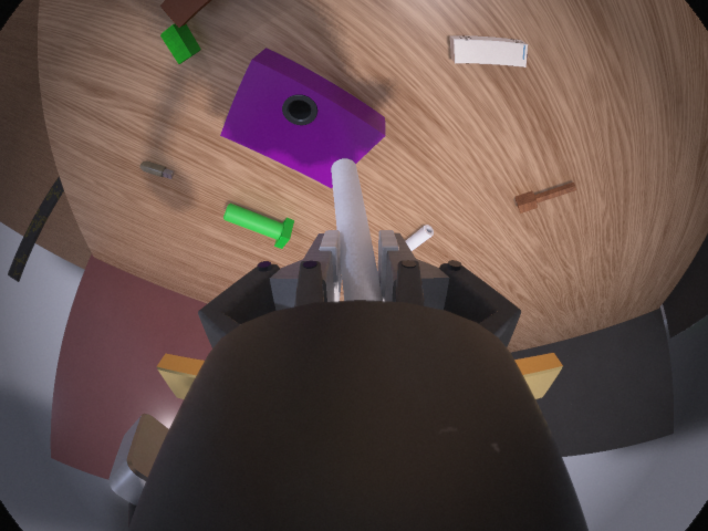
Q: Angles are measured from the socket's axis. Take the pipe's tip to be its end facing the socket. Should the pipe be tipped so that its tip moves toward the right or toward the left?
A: Its tip should move toward the right.
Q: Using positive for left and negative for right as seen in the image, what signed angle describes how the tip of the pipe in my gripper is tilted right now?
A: 8.5°
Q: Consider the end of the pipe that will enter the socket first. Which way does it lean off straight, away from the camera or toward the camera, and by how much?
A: Away from the camera, 8.2°
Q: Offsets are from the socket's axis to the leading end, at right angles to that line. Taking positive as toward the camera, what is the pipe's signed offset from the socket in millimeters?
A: -8 mm
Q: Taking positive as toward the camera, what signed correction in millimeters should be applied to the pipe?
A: +8 mm
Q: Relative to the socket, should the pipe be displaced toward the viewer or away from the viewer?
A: Toward the viewer
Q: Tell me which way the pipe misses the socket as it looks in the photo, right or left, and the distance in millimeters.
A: Right, 38 millimeters
